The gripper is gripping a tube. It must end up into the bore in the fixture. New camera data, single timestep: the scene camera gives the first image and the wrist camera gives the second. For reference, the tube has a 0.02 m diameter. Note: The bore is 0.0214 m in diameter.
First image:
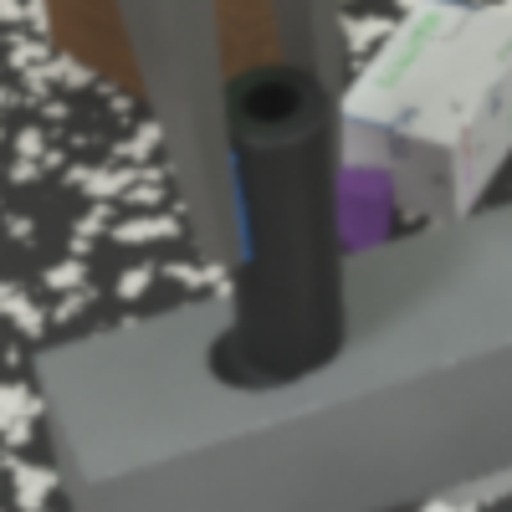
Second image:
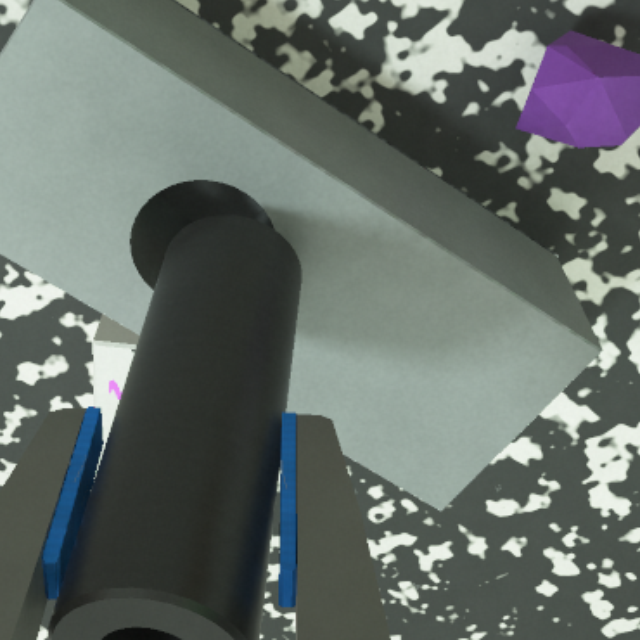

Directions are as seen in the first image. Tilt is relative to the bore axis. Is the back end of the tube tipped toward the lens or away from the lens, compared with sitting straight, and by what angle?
Toward the lens, 9.1°
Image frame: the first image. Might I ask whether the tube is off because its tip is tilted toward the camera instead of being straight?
No
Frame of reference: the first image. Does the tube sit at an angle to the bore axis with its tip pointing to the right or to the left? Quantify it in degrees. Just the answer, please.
Left, 2.9 deg
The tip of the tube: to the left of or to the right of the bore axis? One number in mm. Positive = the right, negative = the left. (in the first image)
5.1
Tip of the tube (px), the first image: (290, 335)
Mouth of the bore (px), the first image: (264, 352)
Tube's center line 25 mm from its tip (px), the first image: (282, 237)
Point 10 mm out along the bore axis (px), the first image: (257, 308)
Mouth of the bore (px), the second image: (203, 246)
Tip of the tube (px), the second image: (232, 271)
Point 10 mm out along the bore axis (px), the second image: (197, 283)
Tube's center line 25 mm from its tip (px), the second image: (204, 402)
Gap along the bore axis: 1.8 mm
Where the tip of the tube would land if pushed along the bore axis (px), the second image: (233, 265)
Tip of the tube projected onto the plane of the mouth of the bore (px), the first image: (292, 343)
